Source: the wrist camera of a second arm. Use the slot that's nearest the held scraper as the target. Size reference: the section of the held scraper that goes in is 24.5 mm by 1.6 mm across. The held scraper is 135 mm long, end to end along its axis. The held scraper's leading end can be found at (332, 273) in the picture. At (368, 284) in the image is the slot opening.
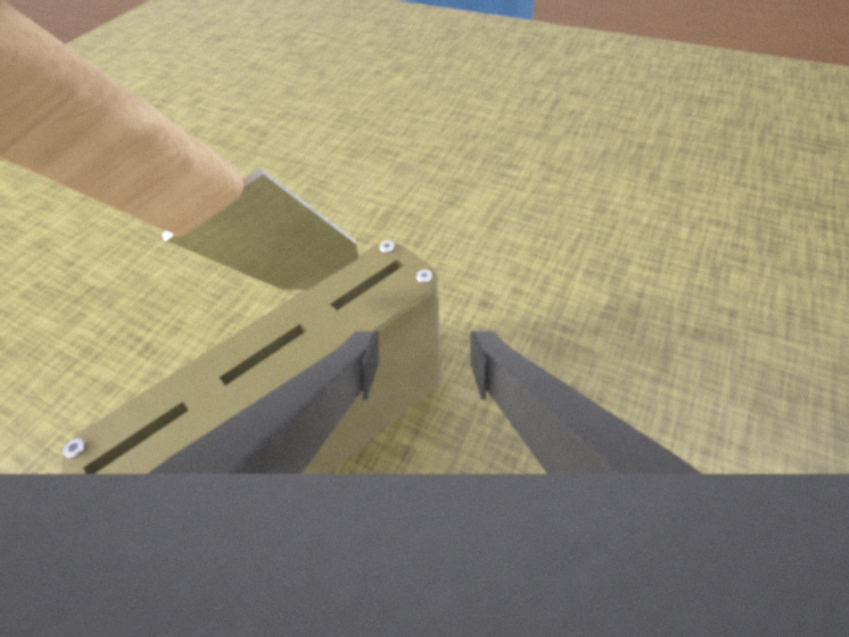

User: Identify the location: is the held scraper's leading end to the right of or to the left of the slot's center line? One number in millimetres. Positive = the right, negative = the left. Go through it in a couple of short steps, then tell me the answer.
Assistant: Leading end at (332, 273), slot at (368, 284)
Gap along the axis ≈ 12.4 mm
Pushed straight in, it lands at (340, 301)
Its miss has a component of 30.8 px to the left
Scale that way ≈ 3.27 px/mm
Offset = 30.8 / 3.27 = 9.4 mm
Answer: -9.4
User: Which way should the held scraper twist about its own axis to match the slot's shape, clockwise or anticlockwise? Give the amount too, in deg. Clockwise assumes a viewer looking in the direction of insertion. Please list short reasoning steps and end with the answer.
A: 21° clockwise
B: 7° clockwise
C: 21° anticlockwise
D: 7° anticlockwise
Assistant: Across its leading end, its midline runs from (307, 288) to (358, 257)
Matched to the slot, that would run from (312, 297) to (352, 249)
So it's rolled about 21° clockwise
Answer: C
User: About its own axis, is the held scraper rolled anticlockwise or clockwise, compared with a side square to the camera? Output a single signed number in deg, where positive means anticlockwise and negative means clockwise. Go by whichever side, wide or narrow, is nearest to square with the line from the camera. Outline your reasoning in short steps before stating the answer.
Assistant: Across its leading end, its midline runs from (307, 288) to (358, 257)
Square to the camera, that would run from (316, 300) to (347, 246)
So it's rolled about 33° clockwise
Answer: -33
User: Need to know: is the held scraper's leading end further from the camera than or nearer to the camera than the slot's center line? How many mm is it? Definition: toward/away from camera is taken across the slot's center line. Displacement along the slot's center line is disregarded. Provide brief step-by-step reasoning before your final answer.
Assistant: Leading end at (332, 273), slot at (368, 284)
Gap along the axis ≈ 12.4 mm
Pushed straight in, it lands at (340, 301)
Its miss has a component of 9.9 px nearer to the camera
Scale that way ≈ 2.42 px/mm
Offset = 9.9 / 2.42 = 4.1 mm
Answer: nearer, 4.1 mm
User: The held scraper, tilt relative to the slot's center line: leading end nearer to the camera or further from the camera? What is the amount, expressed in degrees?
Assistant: further, 21°
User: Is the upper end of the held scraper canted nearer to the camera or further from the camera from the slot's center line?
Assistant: nearer
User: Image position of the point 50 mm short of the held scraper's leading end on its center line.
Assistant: (206, 201)
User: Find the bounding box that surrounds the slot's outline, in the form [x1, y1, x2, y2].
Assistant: [329, 259, 404, 310]
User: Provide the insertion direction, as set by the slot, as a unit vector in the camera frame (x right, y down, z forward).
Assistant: [0.06, 0.61, 0.79]
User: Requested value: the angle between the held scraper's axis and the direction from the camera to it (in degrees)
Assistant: 33°
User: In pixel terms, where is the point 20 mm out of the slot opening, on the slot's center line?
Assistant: (357, 236)
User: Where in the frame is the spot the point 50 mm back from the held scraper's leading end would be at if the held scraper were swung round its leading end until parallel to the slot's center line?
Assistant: (283, 107)
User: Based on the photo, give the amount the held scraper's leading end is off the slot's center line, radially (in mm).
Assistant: 10.3 mm
